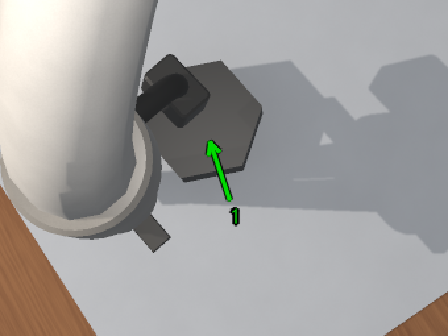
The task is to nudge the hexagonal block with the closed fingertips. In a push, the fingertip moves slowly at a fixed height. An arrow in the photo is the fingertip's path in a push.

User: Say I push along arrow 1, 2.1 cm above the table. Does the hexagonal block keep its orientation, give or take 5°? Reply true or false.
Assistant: true

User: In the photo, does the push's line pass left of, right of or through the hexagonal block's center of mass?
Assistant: Through it

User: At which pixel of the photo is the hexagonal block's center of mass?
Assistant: (202, 122)

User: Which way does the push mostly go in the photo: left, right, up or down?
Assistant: up

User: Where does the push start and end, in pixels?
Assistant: From (229, 199) to (210, 142)
